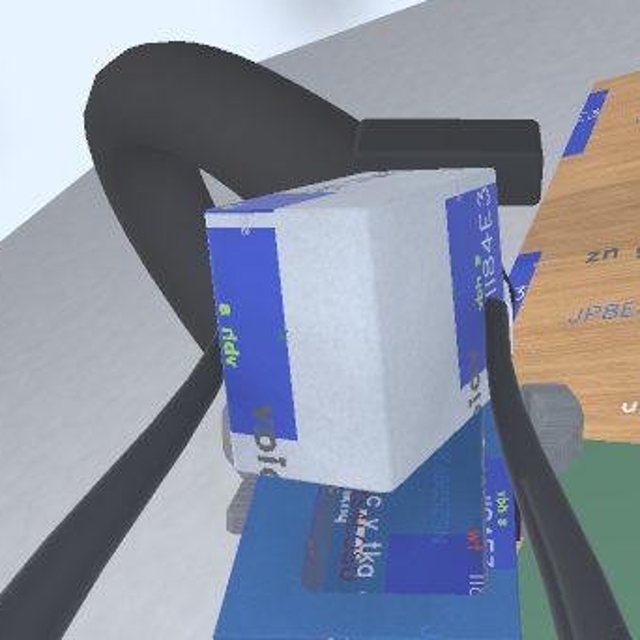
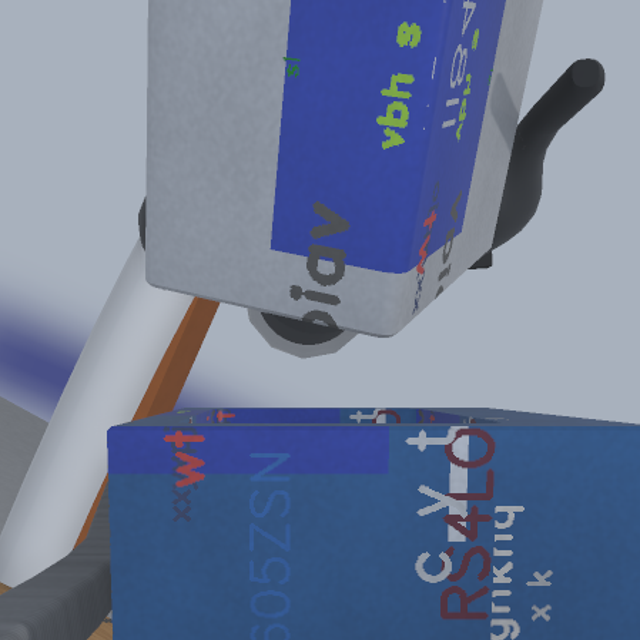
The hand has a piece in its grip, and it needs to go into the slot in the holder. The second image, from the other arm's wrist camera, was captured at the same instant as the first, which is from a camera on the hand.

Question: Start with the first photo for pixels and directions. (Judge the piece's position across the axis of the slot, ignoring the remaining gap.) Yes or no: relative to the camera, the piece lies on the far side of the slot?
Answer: No
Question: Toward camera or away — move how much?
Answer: 5.7 mm away from the camera.
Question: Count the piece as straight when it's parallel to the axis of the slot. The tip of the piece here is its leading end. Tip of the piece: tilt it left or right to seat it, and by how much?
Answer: Left by 3°
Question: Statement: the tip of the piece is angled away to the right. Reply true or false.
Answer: true
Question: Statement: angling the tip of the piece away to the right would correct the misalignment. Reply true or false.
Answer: false
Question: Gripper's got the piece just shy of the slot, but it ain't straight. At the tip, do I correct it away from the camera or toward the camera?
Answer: Away
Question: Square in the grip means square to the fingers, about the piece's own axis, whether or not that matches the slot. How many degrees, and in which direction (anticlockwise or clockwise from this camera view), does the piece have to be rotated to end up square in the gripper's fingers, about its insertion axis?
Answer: 26°, anticlockwise
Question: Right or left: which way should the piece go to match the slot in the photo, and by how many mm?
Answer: Right, 2.8 mm
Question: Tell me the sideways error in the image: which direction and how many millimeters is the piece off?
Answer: Left, 2.8 mm
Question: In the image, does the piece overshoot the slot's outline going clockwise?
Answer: Yes.
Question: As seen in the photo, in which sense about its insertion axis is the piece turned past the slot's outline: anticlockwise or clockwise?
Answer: clockwise
